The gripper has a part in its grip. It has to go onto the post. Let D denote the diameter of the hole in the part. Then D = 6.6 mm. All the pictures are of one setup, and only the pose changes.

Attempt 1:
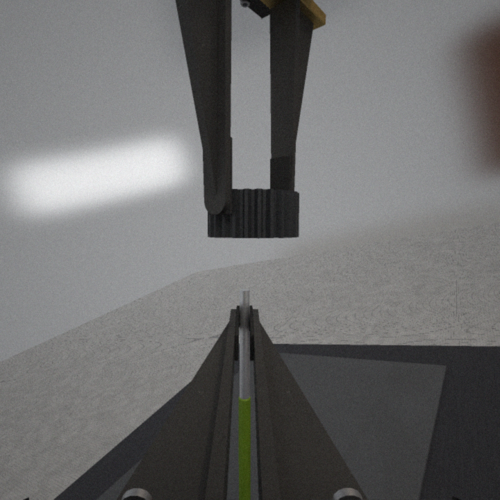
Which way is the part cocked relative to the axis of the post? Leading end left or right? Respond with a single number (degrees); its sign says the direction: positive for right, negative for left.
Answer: 0
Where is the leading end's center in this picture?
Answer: [253, 236]
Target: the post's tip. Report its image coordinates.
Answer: [244, 289]

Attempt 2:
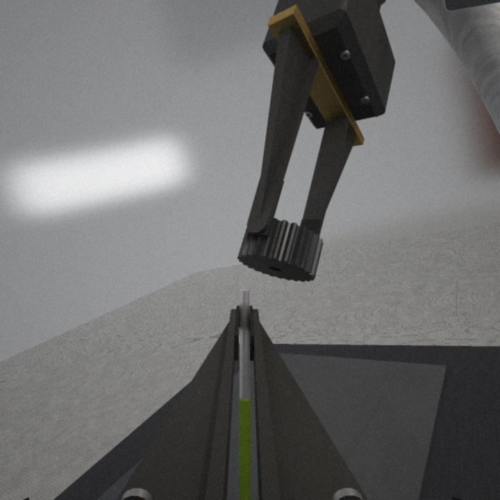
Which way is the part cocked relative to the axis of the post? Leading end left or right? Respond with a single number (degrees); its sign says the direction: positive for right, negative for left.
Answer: -15
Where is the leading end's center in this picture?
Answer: [275, 269]
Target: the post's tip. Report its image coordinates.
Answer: [244, 289]

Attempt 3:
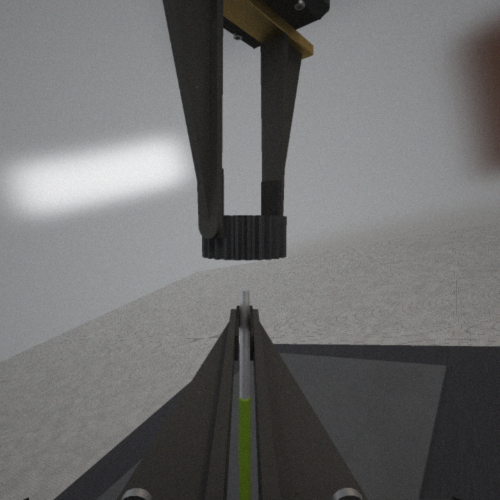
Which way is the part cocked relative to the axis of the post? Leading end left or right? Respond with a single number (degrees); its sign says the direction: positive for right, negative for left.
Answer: 0
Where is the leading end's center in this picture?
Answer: [244, 256]
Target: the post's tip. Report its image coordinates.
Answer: [244, 289]

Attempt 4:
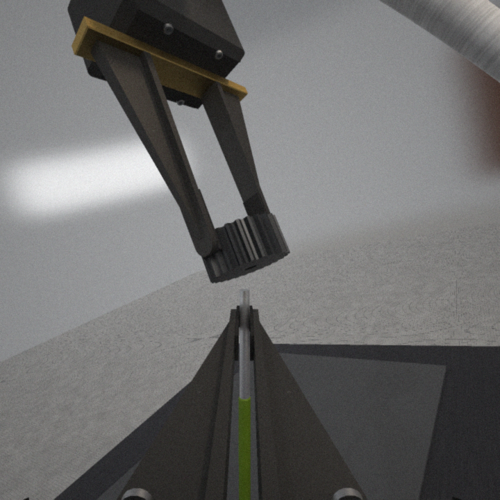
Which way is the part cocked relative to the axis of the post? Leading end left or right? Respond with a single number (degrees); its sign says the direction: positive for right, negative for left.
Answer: 21
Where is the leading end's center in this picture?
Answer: [250, 267]
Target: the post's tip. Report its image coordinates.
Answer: [244, 289]

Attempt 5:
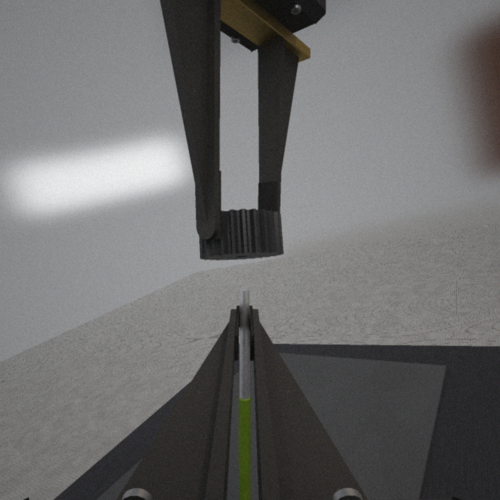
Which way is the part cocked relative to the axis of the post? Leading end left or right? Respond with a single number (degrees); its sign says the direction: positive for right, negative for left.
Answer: 3
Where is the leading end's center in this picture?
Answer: [242, 256]
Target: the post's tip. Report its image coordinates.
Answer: [244, 289]

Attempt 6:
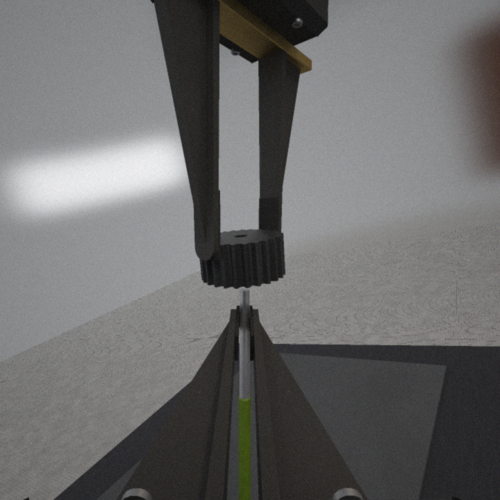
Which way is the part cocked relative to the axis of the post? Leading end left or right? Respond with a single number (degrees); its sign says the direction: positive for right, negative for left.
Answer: 4
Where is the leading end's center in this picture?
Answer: [243, 274]
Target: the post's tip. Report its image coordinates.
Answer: [244, 289]
